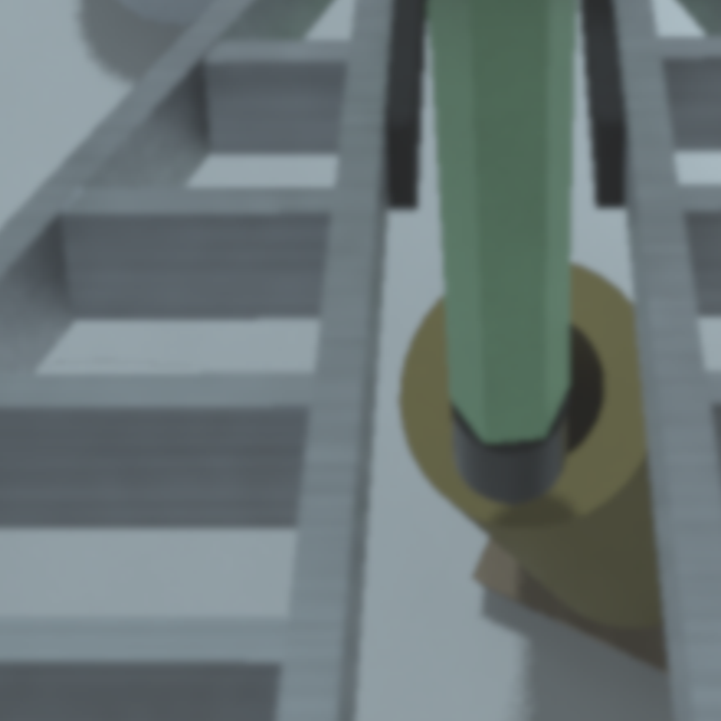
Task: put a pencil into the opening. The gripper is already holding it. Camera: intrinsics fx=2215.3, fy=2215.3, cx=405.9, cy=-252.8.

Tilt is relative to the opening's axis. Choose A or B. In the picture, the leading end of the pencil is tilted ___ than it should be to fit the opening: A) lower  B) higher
A
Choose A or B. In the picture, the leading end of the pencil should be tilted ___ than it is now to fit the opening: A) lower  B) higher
B
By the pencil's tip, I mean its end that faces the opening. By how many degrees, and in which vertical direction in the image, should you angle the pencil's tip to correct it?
13° up
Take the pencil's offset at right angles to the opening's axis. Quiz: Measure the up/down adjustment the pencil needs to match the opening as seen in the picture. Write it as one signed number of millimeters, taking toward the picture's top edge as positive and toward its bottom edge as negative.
+7.9 mm
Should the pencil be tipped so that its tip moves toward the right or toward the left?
Its tip should move toward the right.
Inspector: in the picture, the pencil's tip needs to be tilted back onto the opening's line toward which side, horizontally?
Right
